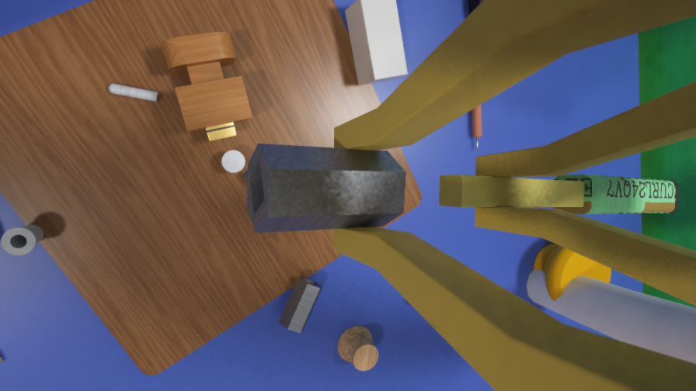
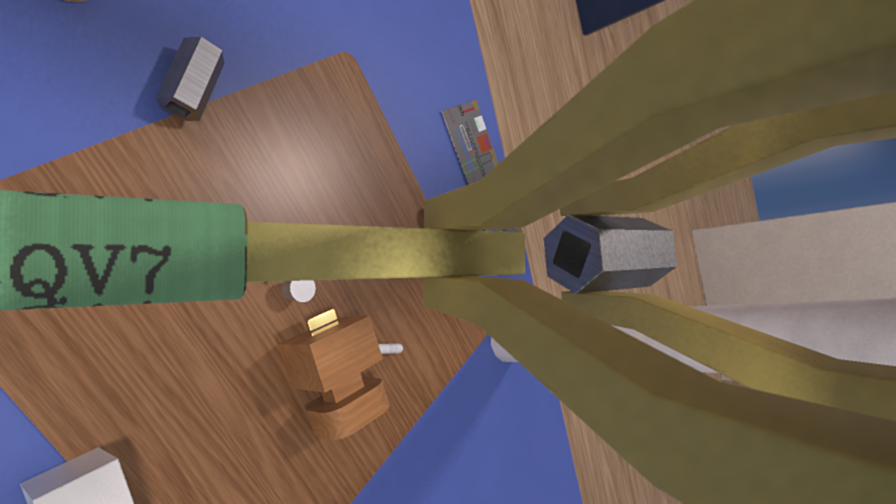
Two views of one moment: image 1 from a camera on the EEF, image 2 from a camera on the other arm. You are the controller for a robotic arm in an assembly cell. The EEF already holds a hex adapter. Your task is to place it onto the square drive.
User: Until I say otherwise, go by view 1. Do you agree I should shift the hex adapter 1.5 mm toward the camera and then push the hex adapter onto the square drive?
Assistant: Not yet. Turn the hex adapter 24° clockwise, as seen from its rear end. Then make that move, and push it straight on.
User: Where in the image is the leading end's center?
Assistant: [385, 189]
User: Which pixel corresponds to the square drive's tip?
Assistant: [450, 190]
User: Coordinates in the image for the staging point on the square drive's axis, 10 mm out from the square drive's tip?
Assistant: [431, 190]
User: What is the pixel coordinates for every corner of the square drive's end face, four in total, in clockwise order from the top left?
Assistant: [439, 175], [462, 174], [461, 207], [439, 206]
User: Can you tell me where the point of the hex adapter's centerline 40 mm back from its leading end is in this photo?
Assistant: [280, 188]
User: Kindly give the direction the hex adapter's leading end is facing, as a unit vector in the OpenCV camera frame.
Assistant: [0.88, 0.00, 0.47]
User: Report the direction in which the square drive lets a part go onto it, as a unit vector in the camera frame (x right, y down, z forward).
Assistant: [0.87, 0.02, 0.50]
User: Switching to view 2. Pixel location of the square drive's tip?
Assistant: [510, 253]
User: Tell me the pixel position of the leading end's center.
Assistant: [571, 253]
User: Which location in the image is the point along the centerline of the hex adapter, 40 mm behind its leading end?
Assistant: [635, 252]
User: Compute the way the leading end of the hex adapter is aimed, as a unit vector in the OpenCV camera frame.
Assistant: [-0.78, 0.01, -0.62]
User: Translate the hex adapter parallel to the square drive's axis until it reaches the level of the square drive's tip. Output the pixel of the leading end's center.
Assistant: [507, 253]
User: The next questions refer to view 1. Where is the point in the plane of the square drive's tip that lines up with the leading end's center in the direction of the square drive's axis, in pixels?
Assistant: [447, 190]
